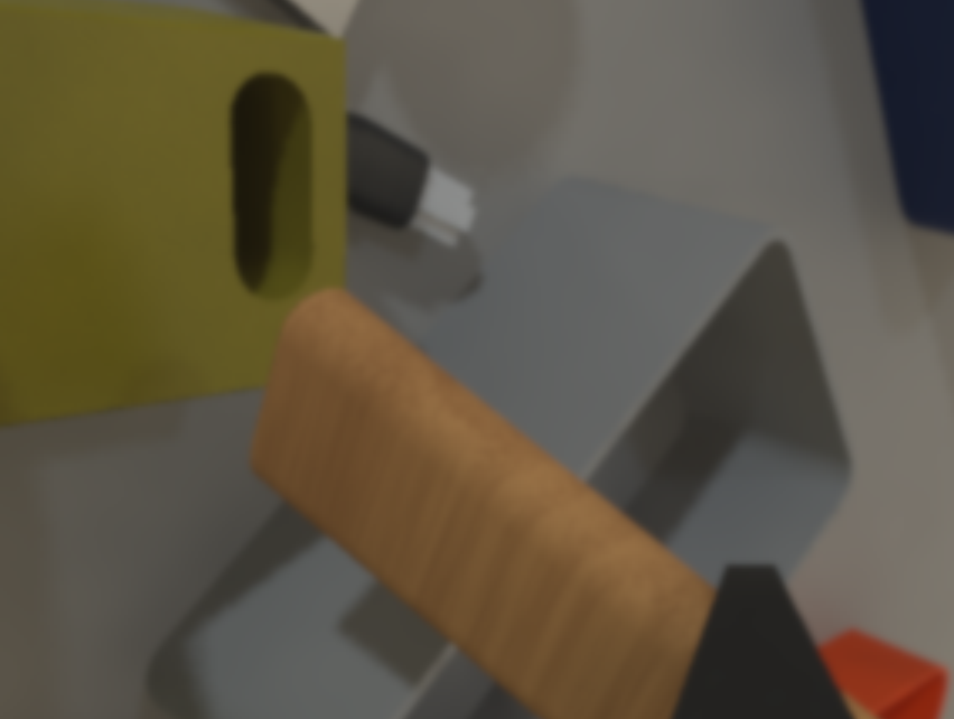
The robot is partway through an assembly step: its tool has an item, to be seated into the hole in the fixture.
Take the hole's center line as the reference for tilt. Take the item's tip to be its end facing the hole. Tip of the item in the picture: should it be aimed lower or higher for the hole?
lower
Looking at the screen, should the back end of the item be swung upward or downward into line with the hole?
upward
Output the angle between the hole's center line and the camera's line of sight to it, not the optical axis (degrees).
36.6
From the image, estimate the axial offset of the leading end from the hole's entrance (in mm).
23
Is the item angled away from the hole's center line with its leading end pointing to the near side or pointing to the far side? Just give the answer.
near side
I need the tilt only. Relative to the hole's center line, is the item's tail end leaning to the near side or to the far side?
far side
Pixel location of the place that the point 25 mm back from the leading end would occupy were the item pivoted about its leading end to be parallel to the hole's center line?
(419, 435)
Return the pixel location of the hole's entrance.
(273, 190)
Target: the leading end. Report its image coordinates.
(295, 382)
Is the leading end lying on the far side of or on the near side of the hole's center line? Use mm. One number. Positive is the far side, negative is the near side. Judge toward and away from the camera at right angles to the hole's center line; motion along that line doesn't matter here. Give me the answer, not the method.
-6
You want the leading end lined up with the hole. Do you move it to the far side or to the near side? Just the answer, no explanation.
far side
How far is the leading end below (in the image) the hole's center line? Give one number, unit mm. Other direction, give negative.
+24
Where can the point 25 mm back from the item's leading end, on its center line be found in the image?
(427, 492)
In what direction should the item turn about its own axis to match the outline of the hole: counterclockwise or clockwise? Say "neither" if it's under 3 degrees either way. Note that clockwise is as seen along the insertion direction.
neither
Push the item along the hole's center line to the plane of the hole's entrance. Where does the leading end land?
(193, 339)
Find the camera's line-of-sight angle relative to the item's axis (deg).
57.8
